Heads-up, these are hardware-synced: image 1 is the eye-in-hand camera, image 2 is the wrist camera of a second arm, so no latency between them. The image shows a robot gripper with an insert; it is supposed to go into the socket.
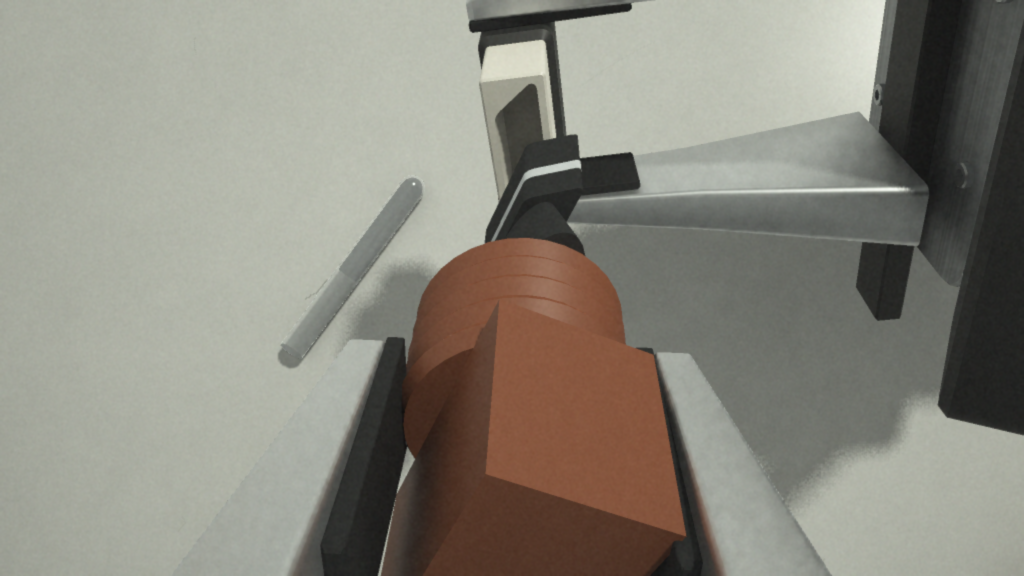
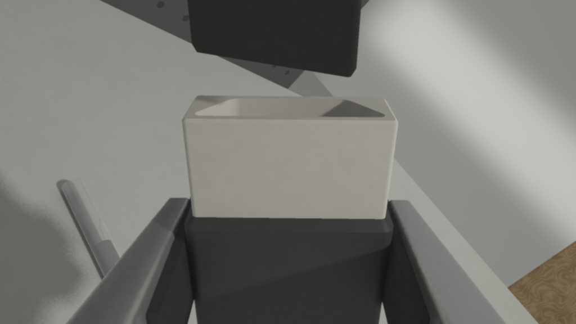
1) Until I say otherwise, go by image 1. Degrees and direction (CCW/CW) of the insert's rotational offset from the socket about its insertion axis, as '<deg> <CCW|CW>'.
31 CW
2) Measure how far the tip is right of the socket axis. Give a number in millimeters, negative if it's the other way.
0
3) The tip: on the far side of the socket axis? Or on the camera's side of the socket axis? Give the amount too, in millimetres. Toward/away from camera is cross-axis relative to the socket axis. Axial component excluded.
2 mm to the far side
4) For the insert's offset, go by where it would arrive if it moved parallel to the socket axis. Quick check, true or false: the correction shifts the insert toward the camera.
True
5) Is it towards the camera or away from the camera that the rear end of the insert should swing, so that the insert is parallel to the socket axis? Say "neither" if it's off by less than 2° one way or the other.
neither
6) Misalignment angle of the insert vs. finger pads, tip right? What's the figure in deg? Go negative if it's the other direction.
0
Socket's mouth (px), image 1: [523, 163]
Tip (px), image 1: [524, 194]
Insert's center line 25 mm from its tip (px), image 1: [520, 279]
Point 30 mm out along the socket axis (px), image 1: [519, 256]
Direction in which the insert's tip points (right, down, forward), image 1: [0.03, -0.58, 0.81]
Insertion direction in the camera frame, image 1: [0.03, -0.58, 0.82]
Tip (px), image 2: [277, 58]
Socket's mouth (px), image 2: [290, 107]
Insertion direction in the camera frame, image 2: [-0.01, 0.88, 0.47]
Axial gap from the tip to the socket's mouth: 8 mm
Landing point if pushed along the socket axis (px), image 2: [277, 106]
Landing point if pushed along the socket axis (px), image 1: [525, 174]
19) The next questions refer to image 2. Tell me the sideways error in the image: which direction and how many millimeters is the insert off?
Left, 2 mm
